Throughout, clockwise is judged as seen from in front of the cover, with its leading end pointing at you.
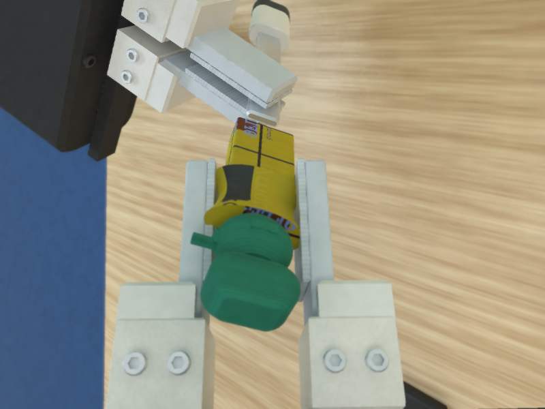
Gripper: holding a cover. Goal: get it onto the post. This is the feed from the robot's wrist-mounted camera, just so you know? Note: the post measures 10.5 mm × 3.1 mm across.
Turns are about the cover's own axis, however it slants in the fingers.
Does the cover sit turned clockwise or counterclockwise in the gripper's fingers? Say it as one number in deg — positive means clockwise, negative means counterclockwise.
-19
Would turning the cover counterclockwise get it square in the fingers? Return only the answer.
No
